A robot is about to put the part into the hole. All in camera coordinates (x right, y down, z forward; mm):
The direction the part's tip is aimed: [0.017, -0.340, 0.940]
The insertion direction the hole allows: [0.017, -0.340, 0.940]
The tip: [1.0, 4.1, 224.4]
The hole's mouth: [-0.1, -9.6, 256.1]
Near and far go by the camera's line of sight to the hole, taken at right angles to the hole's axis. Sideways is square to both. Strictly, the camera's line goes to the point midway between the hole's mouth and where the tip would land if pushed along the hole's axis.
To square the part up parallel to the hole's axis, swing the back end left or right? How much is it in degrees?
0°
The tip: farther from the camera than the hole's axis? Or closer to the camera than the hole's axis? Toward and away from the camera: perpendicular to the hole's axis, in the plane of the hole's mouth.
farther
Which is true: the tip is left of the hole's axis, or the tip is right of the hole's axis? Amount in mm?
right, 1.7 mm
